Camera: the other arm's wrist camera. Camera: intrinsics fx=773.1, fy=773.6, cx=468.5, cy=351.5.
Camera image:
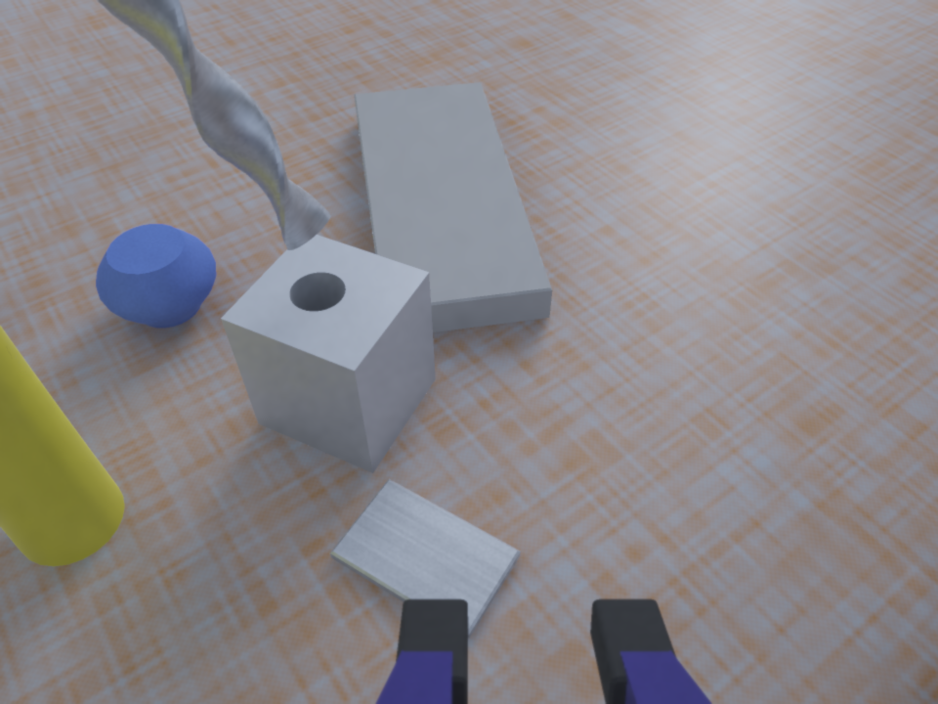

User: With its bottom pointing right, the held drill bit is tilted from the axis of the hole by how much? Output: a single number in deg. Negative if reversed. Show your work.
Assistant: Bottom at (308, 231)
50 mm back along its center line: (166, 33)
If it were straight, that would be at (262, 10)
The difference has a component of 100.6 px left
At about 5.84 px/mm, that's 100.6 / 5.84 = 17.2 mm
Its upper end leans asin(17.2 / 50) = 20° that way, so its bottom points right
=> 20

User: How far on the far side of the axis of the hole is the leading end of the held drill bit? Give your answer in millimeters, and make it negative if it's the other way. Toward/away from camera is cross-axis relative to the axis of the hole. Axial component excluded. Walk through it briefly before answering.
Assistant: Bottom at (308, 231), hole at (317, 291)
Gap along the axis ≈ 14.7 mm
Pushed straight in, it lands at (318, 279)
Its miss has a component of 11.6 px to the far side
Scale that way ≈ 2.9 px/mm
Offset = 11.6 / 2.9 = 4.0 mm
=> 4.0

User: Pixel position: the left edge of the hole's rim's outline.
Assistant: (289, 296)

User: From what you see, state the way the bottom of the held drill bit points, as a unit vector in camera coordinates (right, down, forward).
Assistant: [0.35, 0.59, 0.73]

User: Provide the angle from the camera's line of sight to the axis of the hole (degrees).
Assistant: 47 degrees

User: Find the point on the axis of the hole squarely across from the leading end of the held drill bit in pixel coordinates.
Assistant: (307, 243)
